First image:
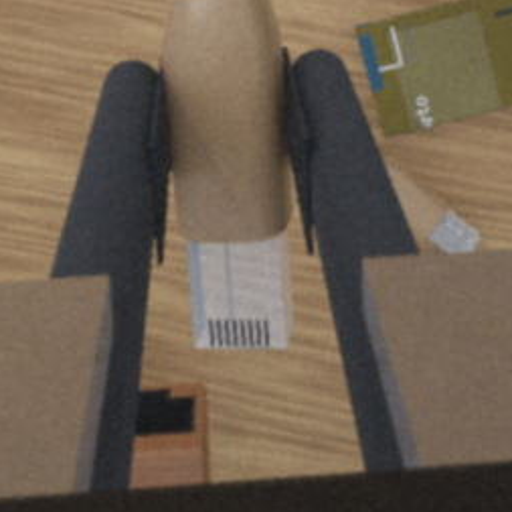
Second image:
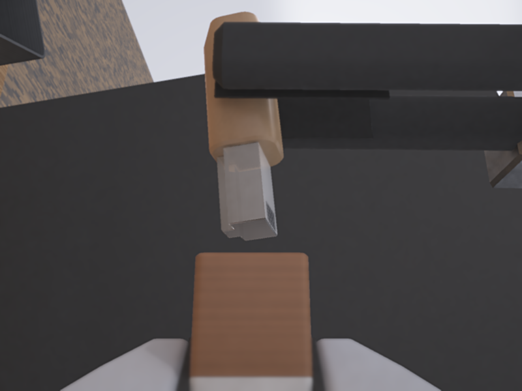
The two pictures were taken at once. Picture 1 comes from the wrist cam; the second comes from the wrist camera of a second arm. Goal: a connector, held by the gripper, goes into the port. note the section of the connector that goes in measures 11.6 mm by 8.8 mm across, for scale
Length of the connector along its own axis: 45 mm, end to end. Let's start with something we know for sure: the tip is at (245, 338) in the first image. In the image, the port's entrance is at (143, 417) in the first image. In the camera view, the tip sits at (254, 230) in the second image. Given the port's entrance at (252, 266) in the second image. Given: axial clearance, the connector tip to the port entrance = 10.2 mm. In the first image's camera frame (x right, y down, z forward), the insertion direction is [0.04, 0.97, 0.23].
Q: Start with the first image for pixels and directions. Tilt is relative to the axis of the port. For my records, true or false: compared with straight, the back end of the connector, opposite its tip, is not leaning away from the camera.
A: False
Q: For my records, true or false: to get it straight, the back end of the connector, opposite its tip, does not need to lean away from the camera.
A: True
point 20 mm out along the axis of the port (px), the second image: (253, 148)
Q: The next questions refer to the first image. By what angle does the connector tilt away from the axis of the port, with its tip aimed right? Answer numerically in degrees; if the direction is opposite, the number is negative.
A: 1
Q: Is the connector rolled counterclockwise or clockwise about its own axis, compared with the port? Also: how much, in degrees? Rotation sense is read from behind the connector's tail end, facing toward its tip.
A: clockwise, 12 degrees
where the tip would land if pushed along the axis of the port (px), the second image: (254, 286)
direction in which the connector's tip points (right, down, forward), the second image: [0.09, 0.93, -0.36]
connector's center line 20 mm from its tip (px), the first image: (233, 186)
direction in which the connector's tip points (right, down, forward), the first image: [0.07, 0.99, 0.14]
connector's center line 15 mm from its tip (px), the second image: (247, 156)
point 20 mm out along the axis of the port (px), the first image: (132, 274)
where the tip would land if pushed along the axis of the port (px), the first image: (249, 410)
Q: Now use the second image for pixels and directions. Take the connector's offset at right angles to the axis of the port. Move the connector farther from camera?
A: No
